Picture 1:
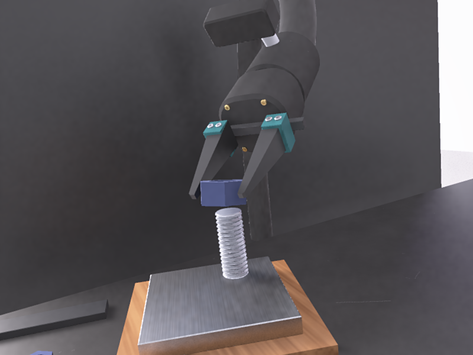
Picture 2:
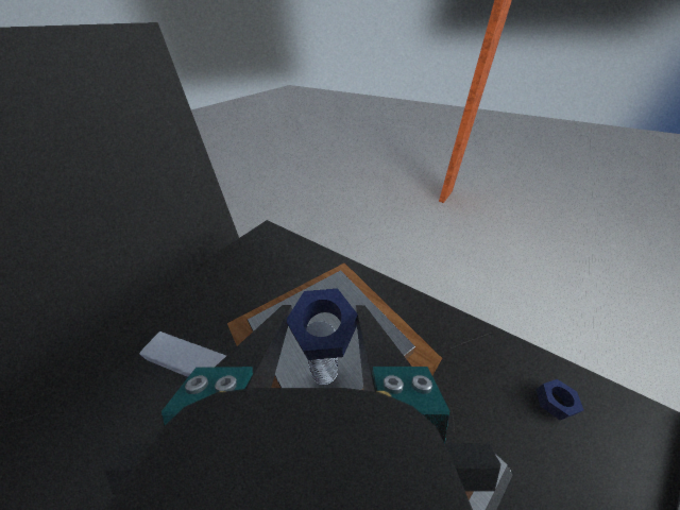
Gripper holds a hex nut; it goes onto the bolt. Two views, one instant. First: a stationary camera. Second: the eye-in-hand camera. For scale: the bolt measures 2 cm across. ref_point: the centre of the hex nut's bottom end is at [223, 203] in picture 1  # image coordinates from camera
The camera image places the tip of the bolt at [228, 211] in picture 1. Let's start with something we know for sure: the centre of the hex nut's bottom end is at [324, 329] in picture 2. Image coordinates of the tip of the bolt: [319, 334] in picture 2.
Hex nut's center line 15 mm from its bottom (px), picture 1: [222, 183]
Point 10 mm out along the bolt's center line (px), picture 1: [226, 198]
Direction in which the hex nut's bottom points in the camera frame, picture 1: [0.03, 1.00, 0.04]
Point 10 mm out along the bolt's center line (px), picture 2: [317, 325]
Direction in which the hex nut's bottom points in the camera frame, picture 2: [0.02, 0.60, 0.80]
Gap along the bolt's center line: 6 mm
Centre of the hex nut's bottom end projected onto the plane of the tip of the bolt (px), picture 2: [324, 334]
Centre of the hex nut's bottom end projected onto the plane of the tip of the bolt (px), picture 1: [224, 211]
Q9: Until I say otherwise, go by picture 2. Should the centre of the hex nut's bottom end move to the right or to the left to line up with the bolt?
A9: Left
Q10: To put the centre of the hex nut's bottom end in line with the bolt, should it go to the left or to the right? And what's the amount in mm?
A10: Left, 3 mm
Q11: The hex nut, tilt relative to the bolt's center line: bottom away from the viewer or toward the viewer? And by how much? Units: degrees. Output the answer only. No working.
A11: Away, 10 degrees
